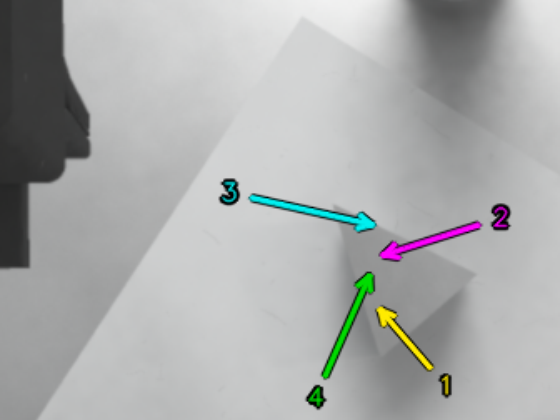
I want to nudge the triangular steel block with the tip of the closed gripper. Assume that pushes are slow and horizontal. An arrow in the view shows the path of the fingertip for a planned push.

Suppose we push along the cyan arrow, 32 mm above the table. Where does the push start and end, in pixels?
From (252, 198) to (372, 224)

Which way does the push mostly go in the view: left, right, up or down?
right

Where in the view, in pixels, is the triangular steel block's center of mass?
(396, 282)

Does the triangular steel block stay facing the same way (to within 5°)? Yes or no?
No
